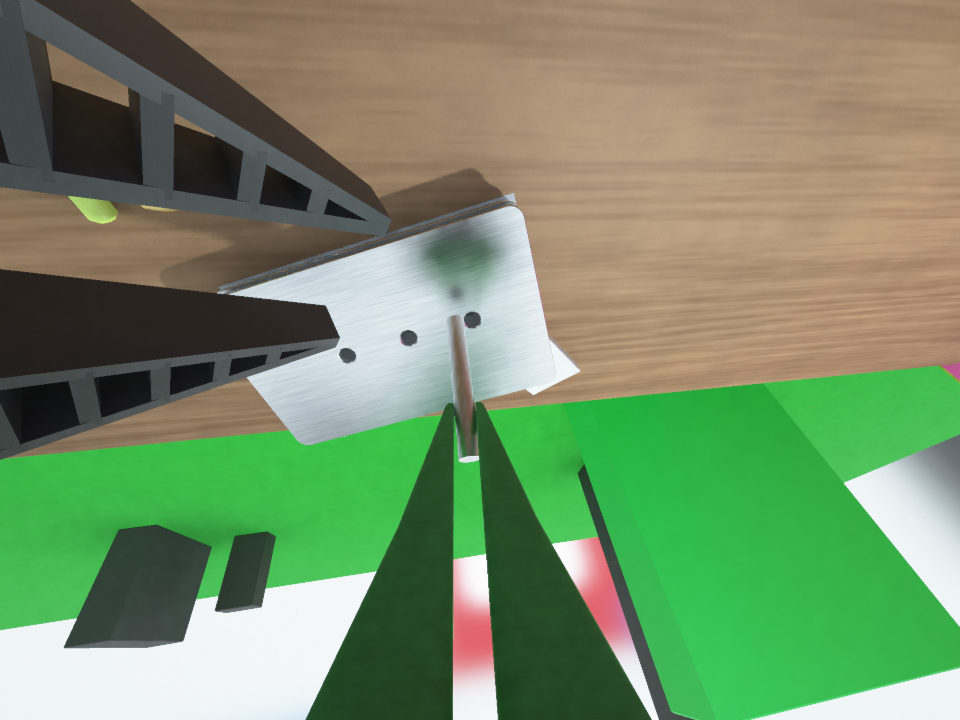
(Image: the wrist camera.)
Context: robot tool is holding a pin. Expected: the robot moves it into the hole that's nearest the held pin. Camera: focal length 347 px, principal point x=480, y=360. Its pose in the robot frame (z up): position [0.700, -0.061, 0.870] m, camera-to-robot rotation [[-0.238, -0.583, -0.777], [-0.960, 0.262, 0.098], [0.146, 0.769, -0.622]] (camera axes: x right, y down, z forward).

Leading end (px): x=455, y=320
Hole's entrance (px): x=472, y=320
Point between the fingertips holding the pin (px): x=464, y=406
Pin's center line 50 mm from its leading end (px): x=465, y=418
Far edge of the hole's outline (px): x=472, y=327
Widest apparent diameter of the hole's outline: 17 px
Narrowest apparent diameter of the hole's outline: 15 px
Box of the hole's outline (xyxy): [464, 312, 480, 327]
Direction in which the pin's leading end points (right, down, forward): [-0.12, -0.85, 0.51]
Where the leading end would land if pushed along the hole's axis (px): x=455, y=306
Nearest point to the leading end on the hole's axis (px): x=473, y=335
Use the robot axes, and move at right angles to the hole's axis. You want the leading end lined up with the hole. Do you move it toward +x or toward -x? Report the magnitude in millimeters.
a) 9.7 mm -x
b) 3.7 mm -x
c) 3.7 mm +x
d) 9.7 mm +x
a
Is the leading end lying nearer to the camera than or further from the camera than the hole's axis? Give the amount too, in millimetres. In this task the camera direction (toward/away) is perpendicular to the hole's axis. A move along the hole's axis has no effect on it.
Nearer, 8.3 mm
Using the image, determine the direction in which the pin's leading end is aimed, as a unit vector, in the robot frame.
[0.13, -0.06, -0.99]
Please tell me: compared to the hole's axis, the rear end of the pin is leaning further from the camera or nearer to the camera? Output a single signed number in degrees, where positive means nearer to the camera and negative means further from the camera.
-26.8
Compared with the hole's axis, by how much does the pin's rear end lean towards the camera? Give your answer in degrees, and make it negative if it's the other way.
-26.8
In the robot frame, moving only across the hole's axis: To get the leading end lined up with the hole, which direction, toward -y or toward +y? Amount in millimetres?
-y, 6.3 mm
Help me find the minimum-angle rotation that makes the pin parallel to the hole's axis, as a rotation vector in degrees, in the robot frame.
[3, 27, -1]
